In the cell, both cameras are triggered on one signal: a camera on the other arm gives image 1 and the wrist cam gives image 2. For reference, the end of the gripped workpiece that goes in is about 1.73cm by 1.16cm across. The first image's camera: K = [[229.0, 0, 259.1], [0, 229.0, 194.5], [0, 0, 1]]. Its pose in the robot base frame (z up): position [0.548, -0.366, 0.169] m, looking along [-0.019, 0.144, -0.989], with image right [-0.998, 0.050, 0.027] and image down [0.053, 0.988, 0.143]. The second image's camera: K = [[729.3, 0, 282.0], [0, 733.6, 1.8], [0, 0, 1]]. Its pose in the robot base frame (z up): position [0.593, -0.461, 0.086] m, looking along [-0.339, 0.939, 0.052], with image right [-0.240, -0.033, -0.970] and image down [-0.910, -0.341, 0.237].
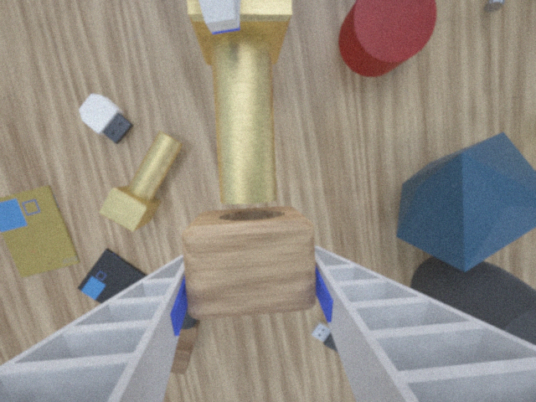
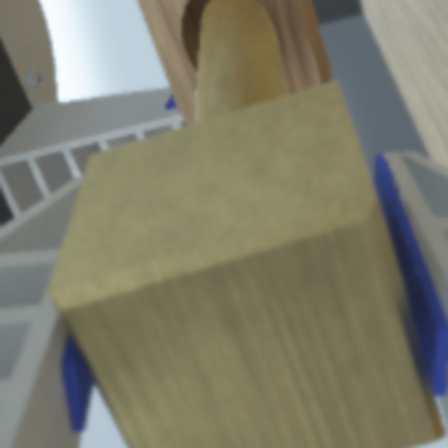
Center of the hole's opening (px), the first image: x=252, y=215
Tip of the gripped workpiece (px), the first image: x=248, y=201
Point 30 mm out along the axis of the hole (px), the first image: x=246, y=110
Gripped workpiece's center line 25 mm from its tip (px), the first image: x=244, y=117
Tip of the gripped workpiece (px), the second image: x=240, y=41
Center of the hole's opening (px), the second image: x=226, y=40
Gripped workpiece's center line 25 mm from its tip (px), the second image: x=245, y=118
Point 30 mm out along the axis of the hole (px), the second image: x=224, y=132
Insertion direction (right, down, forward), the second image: [-0.07, -0.33, 0.94]
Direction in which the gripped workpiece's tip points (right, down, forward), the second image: [-0.08, -0.34, 0.94]
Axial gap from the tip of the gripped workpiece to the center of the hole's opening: 3.9 mm
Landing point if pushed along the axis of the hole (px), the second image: x=239, y=31
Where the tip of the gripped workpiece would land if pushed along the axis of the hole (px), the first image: x=249, y=213

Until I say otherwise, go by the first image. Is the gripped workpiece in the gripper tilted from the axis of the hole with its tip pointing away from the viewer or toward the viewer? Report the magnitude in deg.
1 deg toward

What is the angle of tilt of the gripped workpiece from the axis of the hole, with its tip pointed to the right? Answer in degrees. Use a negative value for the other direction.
0

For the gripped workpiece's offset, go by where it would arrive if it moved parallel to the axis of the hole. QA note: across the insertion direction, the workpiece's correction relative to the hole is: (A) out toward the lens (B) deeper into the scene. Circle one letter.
A

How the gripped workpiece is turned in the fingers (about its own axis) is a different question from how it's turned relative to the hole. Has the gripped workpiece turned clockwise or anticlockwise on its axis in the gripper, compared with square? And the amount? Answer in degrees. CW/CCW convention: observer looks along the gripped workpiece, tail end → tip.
14 deg anticlockwise

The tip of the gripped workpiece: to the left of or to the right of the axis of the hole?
Left

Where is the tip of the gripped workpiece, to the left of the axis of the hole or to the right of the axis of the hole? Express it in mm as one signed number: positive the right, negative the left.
-0.7

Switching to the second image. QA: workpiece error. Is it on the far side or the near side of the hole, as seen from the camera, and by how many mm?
Near side, 1.4 mm

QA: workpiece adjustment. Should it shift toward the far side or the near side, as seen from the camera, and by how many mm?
Far side, 1.4 mm
